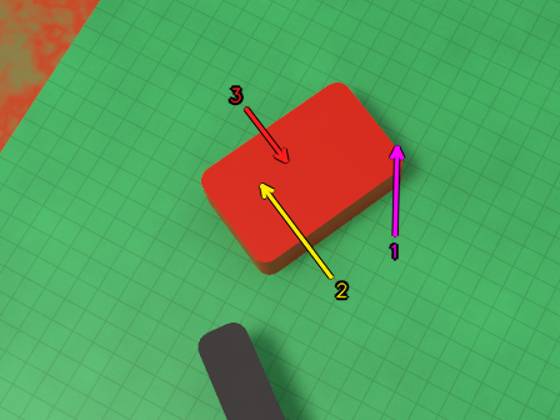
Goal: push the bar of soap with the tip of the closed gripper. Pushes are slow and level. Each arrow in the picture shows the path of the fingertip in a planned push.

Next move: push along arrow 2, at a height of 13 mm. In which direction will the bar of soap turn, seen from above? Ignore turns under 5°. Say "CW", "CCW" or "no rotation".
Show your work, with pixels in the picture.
The push goes from (331, 277) to (262, 185).
In the picture, it goes mostly up.
The center of mass is at (303, 178).
The push's line passes left of the center of mass.
Pushing up, left of the center of mass, turns it clockwise.
Answer: CW
